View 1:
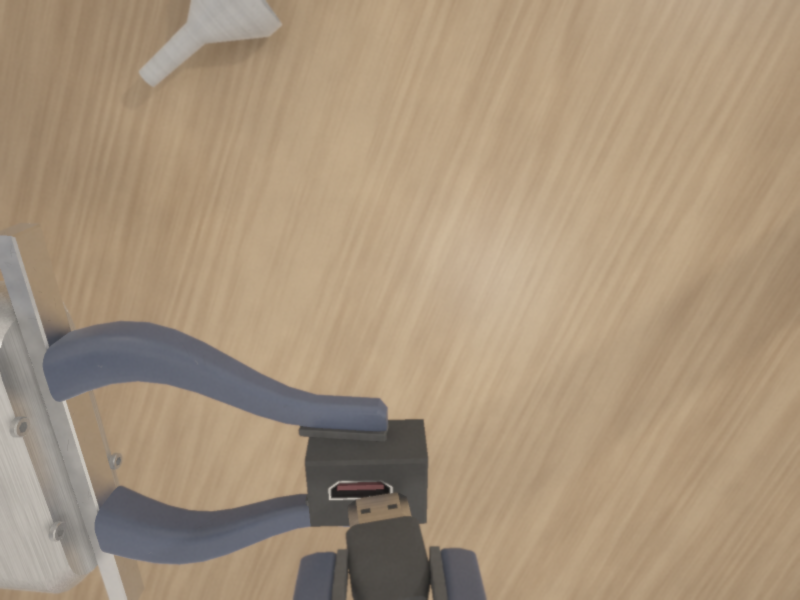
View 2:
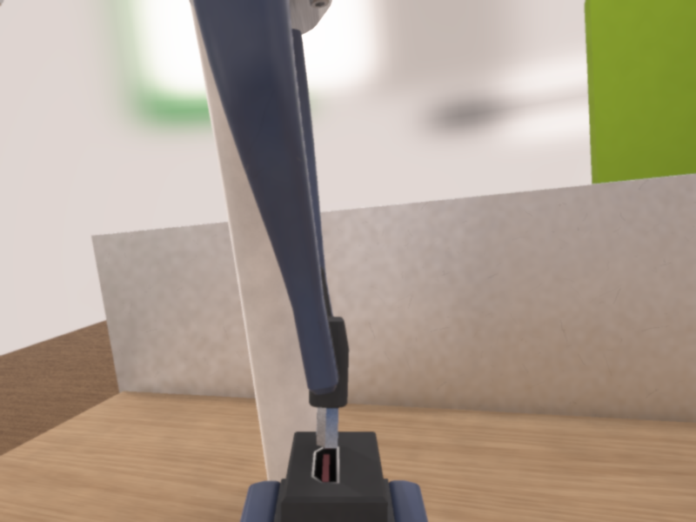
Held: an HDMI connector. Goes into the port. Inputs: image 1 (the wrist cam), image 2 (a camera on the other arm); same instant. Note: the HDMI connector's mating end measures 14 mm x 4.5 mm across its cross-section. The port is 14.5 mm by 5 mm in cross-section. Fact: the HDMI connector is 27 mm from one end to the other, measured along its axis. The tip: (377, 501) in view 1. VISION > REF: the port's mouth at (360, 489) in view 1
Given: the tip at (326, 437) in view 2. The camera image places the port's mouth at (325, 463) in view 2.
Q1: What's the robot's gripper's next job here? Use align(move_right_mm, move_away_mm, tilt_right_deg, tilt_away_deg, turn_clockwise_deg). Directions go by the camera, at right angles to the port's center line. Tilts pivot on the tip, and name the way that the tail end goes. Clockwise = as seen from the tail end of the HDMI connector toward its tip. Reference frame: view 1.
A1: align(-4.0, 0.2, -8, -1, 3)
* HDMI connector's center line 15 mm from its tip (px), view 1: (386, 555)
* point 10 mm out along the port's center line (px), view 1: (359, 522)
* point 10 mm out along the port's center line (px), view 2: (326, 420)
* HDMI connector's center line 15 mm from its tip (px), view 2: (328, 372)
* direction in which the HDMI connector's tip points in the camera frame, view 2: [-0.03, 1.00, -0.03]
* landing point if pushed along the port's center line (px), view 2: (326, 454)
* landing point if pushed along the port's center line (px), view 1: (377, 489)
